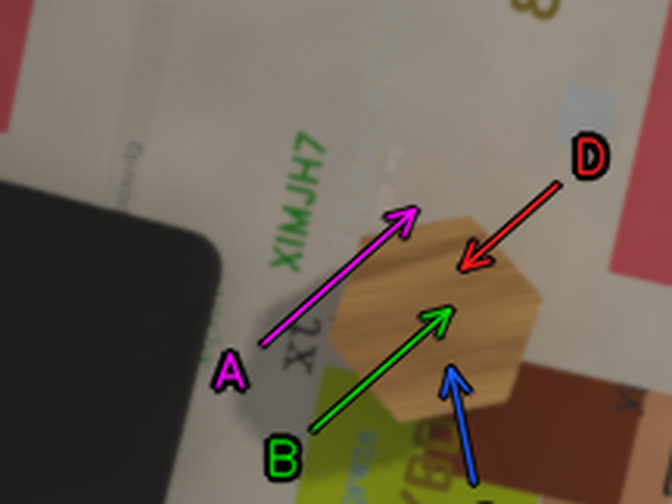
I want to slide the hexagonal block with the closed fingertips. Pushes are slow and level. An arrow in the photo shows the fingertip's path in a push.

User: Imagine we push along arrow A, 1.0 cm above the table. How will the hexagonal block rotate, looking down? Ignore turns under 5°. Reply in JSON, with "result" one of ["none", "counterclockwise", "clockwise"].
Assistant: {"result": "clockwise"}
